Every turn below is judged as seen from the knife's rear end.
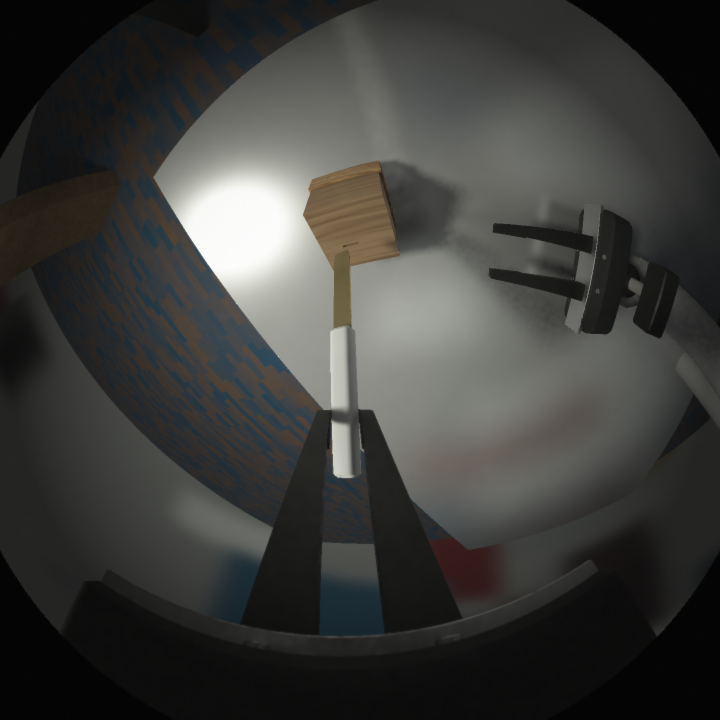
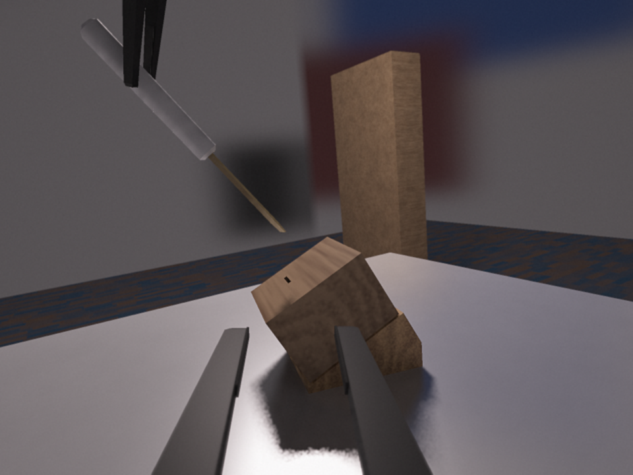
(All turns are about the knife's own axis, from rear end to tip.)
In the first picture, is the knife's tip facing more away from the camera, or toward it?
away
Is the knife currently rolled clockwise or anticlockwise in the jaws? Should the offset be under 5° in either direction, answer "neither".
anticlockwise
